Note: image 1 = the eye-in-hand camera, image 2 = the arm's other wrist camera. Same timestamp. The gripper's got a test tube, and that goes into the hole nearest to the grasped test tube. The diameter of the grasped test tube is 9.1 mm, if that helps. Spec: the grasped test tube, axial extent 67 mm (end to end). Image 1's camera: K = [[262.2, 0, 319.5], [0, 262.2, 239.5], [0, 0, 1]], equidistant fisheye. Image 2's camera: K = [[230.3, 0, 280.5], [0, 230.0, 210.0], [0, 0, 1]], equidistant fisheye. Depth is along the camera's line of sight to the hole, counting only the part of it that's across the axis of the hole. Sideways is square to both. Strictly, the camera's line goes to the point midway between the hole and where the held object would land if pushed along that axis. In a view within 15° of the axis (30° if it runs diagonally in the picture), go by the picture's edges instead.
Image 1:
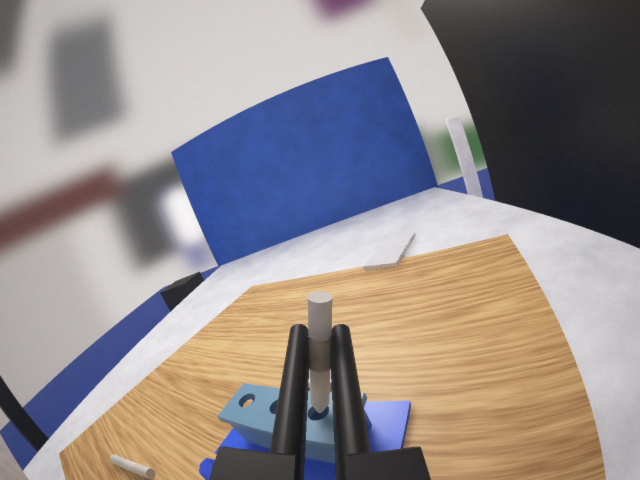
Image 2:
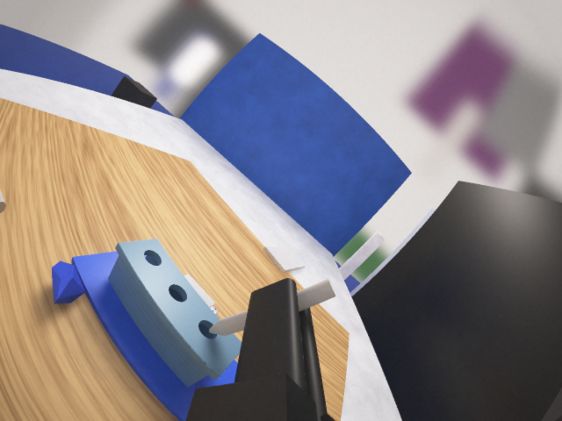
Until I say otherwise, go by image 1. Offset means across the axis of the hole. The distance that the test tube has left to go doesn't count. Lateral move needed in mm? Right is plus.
-1 mm
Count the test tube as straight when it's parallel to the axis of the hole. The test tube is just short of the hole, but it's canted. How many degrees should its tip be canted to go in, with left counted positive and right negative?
-18.7°
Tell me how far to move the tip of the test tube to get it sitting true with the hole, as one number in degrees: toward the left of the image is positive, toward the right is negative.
-18.7°
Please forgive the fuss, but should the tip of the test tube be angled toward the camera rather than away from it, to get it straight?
Yes
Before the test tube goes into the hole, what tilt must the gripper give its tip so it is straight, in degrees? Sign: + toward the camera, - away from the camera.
+10.5°
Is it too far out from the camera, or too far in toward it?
Too far in toward the camera, 1 mm.
